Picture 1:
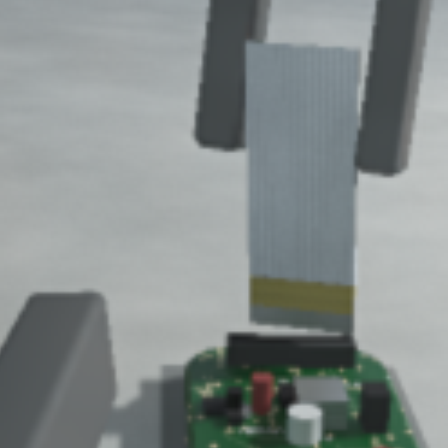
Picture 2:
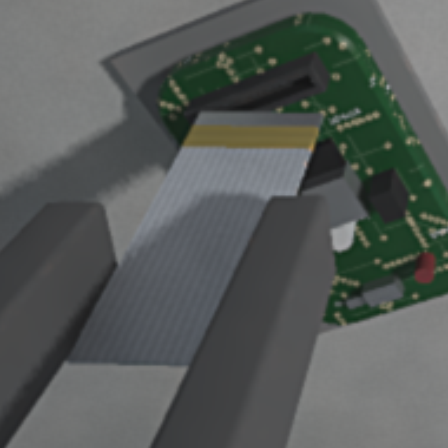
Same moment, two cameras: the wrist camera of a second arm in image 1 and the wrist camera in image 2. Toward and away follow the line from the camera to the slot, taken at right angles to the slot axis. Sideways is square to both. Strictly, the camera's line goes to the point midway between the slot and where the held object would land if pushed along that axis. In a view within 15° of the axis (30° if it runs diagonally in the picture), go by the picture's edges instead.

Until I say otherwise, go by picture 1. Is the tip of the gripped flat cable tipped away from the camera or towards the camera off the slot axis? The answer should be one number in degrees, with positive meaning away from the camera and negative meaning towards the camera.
1

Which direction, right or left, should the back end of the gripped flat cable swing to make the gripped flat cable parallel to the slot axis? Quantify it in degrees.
4° right

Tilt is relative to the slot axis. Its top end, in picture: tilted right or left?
left

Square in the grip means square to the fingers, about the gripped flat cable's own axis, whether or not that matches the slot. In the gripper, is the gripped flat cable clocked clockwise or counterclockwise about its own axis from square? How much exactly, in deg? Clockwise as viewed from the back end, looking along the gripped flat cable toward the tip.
0°

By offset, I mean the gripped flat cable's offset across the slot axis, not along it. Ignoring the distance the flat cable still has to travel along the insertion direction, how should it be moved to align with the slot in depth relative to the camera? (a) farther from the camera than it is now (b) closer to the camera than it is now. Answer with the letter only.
a

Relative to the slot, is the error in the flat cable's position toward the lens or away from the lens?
Toward the lens

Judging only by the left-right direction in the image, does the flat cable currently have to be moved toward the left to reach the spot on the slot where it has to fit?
Yes

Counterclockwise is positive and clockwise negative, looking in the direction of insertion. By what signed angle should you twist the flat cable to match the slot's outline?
+21°

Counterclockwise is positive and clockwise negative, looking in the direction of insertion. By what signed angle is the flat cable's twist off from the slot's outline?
-21°

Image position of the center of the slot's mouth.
[291, 338]

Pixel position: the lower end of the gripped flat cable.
[301, 328]

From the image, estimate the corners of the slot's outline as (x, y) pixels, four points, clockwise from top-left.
[234, 335], [347, 336], [348, 341], [235, 340]

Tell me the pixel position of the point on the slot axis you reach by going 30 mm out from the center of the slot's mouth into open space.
[301, 190]

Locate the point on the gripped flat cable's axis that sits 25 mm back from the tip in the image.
[301, 205]

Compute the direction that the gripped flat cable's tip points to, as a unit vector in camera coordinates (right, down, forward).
[-0.03, 0.93, 0.37]

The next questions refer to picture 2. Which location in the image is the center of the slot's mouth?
[253, 103]

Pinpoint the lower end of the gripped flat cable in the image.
[262, 114]

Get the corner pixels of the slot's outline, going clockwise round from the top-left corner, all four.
[194, 119], [307, 76], [314, 87], [202, 129]

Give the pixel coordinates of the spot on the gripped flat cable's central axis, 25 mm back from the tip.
[219, 209]

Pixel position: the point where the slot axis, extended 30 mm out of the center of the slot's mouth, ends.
[209, 210]

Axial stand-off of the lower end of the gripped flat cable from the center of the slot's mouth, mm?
2.8 mm

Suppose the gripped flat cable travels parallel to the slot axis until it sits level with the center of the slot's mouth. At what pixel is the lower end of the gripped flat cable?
[265, 106]

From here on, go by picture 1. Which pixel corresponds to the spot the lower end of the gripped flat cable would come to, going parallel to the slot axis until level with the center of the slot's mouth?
[300, 341]
